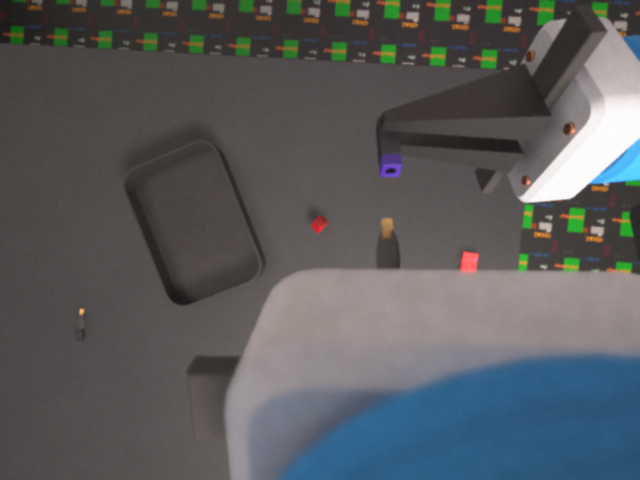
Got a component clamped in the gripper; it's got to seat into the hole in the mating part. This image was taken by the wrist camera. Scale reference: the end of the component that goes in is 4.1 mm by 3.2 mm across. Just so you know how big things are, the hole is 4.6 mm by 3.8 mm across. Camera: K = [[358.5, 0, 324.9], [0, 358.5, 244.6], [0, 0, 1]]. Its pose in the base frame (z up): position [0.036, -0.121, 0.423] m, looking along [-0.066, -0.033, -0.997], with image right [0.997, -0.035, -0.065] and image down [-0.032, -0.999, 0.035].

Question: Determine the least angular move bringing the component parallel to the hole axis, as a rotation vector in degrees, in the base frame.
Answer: [-13, 1, 1]
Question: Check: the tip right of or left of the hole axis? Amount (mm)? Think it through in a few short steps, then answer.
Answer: Tip at (387, 219), hole at (390, 171)
Gap along the axis ≈ 27.5 mm
Pushed straight in, it lands at (382, 161)
Its miss has a component of 7.7 px left
Scale that way ≈ 2.43 px/mm
Offset = 7.7 / 2.43 = 3.2 mm
=> left, 3.2 mm
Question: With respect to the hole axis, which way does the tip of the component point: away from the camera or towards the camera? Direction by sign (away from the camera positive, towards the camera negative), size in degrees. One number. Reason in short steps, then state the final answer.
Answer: Tip at (387, 219)
10 mm back along its center line: (387, 245)
If it were straight, that would be at (389, 243)
The difference has a component of 2.5 px away from the camera
At about 1.17 px/mm, that's 2.5 / 1.17 = 2.1 mm
Its back end leans asin(2.1 / 10) = 12° that way, so its tip points towards the camera
=> -12
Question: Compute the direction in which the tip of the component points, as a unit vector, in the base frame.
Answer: [0.03, 0.96, -0.26]
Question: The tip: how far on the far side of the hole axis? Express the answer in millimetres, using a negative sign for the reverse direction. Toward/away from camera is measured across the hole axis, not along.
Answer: -7.3
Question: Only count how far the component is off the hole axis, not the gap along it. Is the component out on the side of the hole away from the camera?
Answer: No
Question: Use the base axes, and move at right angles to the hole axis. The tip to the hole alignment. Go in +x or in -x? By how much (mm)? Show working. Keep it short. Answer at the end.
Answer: Move right ≈ 3.2 mm, along [0.99, 0.06, 0.12]
Move away from the camera ≈ 7.3 mm, along [0.13, -0.46, -0.88]
x: 3.2 × 0.99 + 7.3 × 0.13 = 4.1 mm
=> +x, 4.1 mm
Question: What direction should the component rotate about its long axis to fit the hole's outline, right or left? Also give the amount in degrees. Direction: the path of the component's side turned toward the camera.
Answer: Hard to tell from this view: probably between 7° right and 48° right. I'd look again from closer, or from another side.
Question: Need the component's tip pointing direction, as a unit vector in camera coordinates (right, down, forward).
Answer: [0.01, -0.97, 0.23]
